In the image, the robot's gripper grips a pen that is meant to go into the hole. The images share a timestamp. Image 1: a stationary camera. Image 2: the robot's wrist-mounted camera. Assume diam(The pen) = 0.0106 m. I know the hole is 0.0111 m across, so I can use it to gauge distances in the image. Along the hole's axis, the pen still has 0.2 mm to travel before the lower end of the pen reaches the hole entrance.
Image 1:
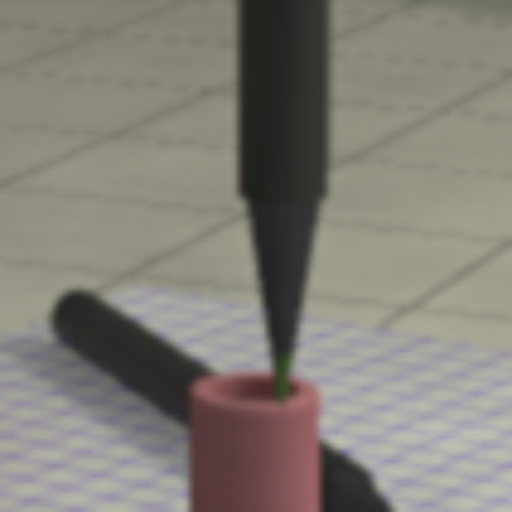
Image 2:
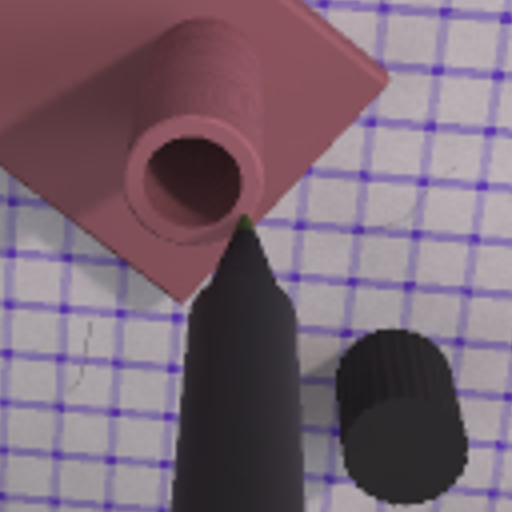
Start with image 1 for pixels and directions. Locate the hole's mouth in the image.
[255, 388]

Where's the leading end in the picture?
[281, 403]

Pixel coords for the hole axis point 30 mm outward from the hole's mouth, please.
[259, 140]

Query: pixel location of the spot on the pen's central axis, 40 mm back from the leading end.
[284, 65]

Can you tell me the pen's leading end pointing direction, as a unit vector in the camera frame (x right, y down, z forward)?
[0.01, 0.91, 0.41]

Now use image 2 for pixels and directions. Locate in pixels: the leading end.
[245, 218]

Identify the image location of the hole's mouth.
[192, 182]

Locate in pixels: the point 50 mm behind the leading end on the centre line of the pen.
[239, 464]

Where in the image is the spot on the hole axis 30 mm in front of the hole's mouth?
[179, 300]

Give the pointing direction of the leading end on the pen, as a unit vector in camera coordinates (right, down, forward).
[0.05, -0.34, 0.94]

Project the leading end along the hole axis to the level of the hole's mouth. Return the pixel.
[245, 217]

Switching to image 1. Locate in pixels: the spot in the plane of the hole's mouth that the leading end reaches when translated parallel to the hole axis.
[281, 404]

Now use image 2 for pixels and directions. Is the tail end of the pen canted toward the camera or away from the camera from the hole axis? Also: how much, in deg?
Away, 1.1°

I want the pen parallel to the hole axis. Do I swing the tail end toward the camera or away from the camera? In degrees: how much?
Toward, 1.1°

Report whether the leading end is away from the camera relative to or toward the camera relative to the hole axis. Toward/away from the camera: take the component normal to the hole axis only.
Away

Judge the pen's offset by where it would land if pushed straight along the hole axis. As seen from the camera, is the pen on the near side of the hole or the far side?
far
